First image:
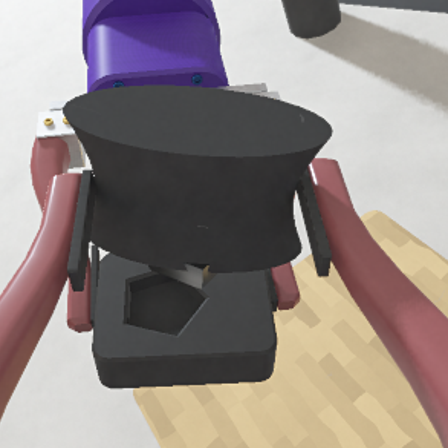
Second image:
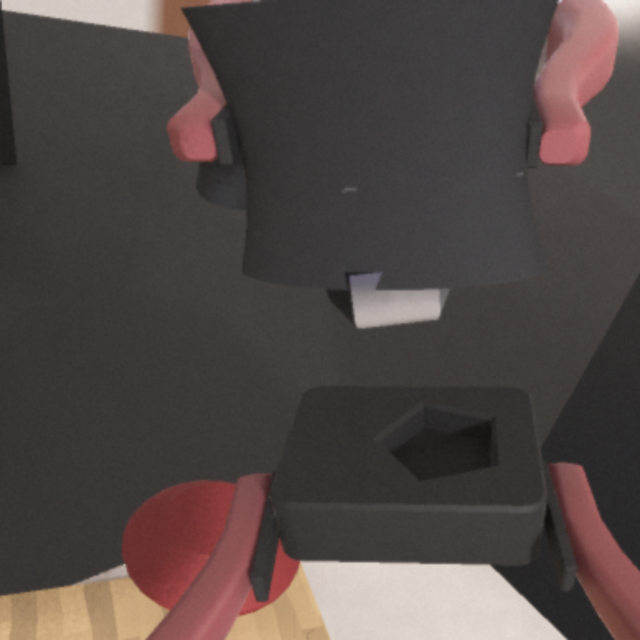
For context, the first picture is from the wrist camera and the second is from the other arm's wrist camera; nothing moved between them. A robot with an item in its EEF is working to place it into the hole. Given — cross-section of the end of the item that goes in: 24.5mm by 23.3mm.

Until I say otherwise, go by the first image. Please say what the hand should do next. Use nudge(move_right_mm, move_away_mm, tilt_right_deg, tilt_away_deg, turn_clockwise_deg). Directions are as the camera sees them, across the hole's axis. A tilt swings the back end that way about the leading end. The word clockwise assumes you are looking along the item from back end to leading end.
nudge(-9.2, 6.0, -3, 4, -8)
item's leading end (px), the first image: [191, 251]
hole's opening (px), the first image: [162, 299]
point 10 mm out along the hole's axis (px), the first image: [160, 279]
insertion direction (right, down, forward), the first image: [0.03, 0.73, 0.68]
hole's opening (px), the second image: [441, 438]
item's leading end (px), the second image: [392, 302]
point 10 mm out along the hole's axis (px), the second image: [441, 399]
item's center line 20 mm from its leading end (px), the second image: [382, 191]
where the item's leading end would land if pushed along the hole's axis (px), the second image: [398, 422]
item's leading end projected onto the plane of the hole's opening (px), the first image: [193, 313]
